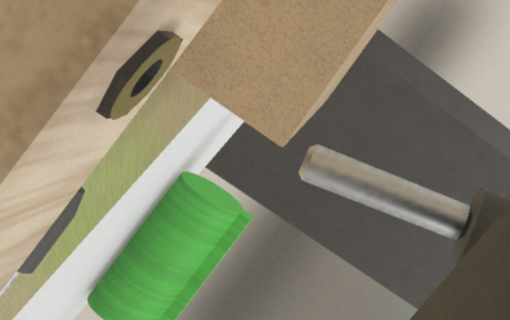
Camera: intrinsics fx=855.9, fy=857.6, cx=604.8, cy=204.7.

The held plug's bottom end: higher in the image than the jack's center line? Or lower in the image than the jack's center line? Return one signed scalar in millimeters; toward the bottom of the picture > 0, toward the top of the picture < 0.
-2
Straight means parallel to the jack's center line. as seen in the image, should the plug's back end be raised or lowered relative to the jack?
it should be lowered.
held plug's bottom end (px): [304, 159]
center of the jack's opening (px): [146, 77]
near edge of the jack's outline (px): [141, 75]
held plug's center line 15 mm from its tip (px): [441, 214]
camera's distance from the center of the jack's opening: 9.5 cm
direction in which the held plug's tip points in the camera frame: [-0.88, -0.37, -0.30]
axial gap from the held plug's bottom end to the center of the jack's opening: 16 mm
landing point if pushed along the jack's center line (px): [159, 59]
